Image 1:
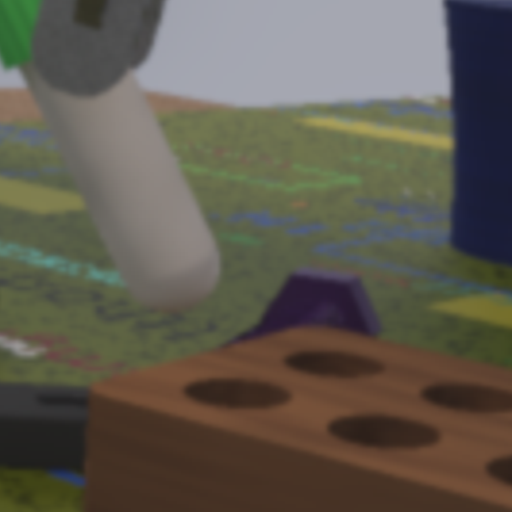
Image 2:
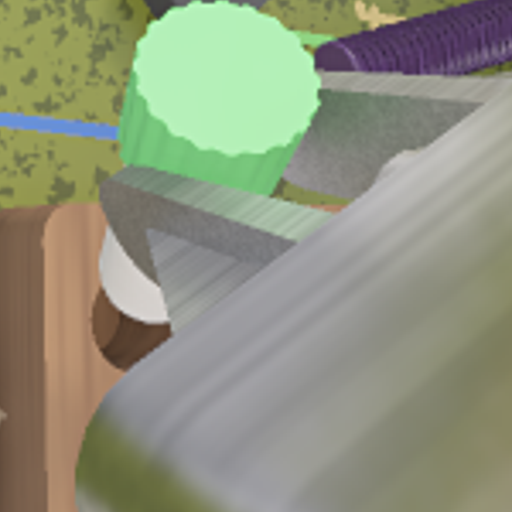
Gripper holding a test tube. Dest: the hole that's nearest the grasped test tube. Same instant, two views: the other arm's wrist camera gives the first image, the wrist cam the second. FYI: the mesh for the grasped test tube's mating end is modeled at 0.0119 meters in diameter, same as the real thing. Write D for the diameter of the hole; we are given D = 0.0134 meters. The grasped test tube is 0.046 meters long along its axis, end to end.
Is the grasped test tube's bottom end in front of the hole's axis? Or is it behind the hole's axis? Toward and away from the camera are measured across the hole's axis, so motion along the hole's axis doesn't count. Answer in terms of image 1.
In front
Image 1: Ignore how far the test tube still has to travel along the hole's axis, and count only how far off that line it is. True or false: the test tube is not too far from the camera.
True
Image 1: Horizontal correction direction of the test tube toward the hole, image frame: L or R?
R
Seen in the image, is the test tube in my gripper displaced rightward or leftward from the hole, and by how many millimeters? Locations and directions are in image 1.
Leftward, 6 mm
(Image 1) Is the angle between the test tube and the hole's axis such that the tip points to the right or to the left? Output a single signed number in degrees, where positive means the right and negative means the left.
29
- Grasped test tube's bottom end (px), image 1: (191, 307)
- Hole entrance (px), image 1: (237, 393)
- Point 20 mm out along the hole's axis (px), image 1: (249, 233)
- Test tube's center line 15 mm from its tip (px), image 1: (136, 195)
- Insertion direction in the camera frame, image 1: [-0.09, 0.98, 0.19]
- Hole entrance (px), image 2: (139, 320)
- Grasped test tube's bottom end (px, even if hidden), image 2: (144, 287)
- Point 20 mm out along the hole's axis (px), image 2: (221, 334)
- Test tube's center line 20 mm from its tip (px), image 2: (173, 213)
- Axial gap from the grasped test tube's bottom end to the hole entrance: 11 mm
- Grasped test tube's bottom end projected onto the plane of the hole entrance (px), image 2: (107, 283)
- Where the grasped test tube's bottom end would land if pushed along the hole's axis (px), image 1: (185, 391)
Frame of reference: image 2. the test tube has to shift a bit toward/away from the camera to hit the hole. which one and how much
away, 5 mm
